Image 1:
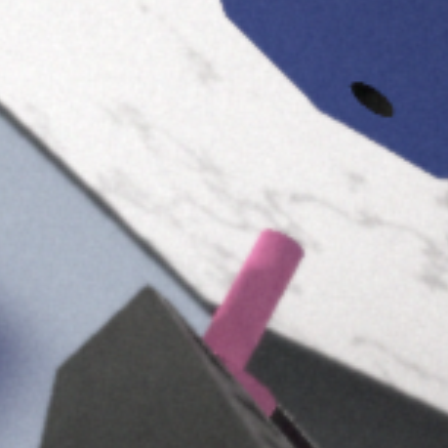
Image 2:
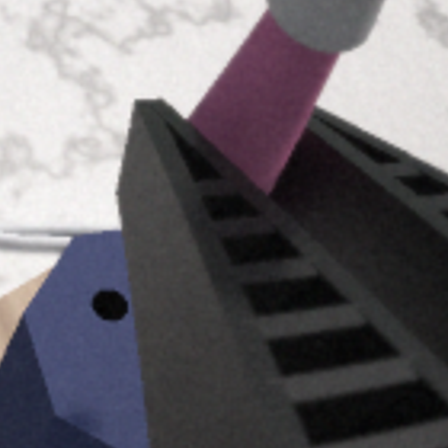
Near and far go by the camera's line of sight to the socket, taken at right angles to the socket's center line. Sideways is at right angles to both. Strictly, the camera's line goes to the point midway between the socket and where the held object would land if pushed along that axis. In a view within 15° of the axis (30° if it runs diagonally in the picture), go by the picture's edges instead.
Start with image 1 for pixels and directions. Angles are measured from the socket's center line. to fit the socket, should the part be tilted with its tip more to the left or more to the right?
right

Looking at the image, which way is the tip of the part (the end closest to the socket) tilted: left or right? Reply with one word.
left

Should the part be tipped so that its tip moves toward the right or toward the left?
Its tip should move toward the right.

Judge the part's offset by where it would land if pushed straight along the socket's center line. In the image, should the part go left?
Yes

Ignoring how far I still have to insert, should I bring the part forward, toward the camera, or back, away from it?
I should bring it back.

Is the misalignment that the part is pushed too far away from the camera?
No

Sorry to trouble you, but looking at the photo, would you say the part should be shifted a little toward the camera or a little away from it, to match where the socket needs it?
away

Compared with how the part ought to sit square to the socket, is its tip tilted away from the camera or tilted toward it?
Away from the camera

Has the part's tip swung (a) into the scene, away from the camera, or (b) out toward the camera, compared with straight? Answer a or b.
a

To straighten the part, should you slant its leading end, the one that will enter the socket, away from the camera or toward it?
toward
